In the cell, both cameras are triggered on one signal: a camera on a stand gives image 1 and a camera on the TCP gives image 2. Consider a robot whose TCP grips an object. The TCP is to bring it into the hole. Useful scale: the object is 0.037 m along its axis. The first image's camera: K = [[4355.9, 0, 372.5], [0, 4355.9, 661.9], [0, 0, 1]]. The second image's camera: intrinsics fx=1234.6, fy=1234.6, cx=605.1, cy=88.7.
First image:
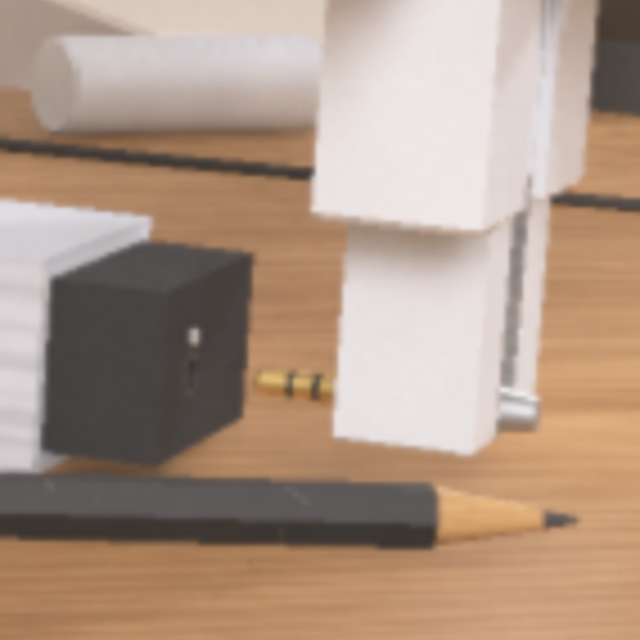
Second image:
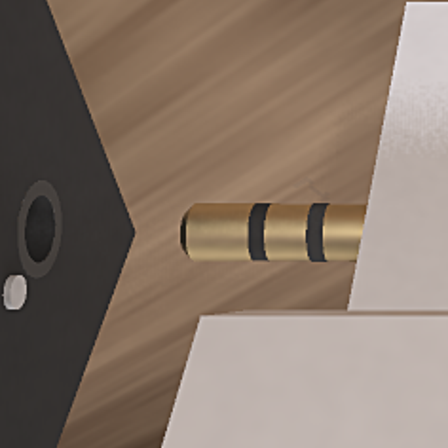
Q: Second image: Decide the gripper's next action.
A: It's lined up and straight, so push it straight in.
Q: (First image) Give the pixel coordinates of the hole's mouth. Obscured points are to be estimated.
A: (190, 373)
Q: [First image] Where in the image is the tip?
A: (257, 380)
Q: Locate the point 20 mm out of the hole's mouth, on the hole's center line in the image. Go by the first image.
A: (339, 392)
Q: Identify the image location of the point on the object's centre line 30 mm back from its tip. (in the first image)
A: (483, 408)
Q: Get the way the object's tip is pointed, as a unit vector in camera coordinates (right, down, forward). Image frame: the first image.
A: [-0.96, -0.14, 0.25]
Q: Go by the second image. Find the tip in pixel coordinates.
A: (186, 231)
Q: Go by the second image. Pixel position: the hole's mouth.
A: (39, 228)
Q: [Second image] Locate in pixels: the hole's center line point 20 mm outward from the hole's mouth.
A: (366, 229)
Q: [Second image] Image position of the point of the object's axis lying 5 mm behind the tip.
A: (268, 232)
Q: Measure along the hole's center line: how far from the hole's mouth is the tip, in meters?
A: 0.009 m
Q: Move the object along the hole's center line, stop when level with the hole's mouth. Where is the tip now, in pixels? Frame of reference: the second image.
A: (38, 231)
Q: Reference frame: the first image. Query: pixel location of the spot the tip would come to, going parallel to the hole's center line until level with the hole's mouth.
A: (190, 372)
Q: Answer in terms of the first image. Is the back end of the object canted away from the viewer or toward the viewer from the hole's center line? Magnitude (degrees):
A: 0 deg
